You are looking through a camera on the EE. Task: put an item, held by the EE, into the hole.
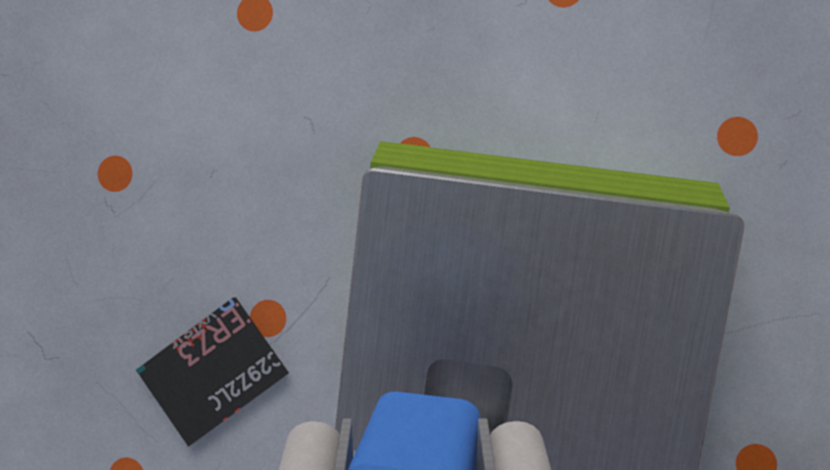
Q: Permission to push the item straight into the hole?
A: No. Tilt the item's tail end 3 degrees right and 11 degrees closer to the camera, pivoting on its leading end. Twist it 4 degrees clockwise, as seen from its tail end. Move the item 0.6 cm right and 0.5 cm farther from the camera. Then guide it straight in.
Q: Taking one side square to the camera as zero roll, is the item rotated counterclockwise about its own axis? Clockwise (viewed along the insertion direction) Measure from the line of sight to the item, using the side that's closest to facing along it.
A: Yes
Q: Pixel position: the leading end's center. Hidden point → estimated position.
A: (428, 438)
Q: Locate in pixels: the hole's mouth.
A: (466, 403)
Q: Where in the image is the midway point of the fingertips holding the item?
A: (414, 465)
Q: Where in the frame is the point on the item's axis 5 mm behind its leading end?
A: (423, 455)
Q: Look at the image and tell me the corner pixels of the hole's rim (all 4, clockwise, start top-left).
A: (428, 356), (514, 369), (502, 451), (418, 437)
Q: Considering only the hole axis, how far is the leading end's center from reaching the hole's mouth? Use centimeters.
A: 3.1 cm
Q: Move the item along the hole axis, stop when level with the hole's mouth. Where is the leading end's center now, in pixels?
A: (440, 380)
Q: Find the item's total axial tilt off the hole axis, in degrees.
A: 12 degrees
